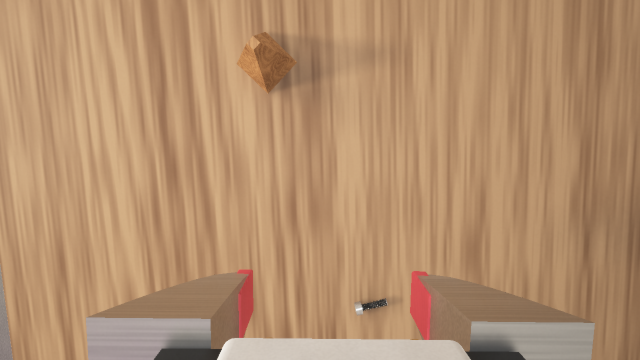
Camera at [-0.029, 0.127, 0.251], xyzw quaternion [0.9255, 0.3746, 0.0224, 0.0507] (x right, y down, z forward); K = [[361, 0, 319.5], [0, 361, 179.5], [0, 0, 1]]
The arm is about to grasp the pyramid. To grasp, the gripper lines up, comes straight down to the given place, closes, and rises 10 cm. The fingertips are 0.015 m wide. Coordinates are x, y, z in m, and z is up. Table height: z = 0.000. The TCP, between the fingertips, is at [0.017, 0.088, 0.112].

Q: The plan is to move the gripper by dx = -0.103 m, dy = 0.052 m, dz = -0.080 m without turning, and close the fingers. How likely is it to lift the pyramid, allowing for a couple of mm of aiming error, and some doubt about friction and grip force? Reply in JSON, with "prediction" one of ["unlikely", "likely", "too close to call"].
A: {"prediction": "likely"}

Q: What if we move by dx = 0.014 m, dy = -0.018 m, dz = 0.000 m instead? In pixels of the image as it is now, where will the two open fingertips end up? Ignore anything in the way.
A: [248, 344] and [403, 345]

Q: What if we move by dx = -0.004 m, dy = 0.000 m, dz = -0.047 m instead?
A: [263, 248] and [382, 250]

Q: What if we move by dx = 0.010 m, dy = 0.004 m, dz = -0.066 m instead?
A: [290, 250] and [398, 251]

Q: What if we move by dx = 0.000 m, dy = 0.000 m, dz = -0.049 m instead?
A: [269, 252] and [387, 254]

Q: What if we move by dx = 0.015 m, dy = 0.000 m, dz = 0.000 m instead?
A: [279, 316] and [435, 317]

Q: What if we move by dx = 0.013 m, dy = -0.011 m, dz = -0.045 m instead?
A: [273, 286] and [392, 287]

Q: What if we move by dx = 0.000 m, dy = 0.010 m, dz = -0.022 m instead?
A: [276, 256] and [414, 258]
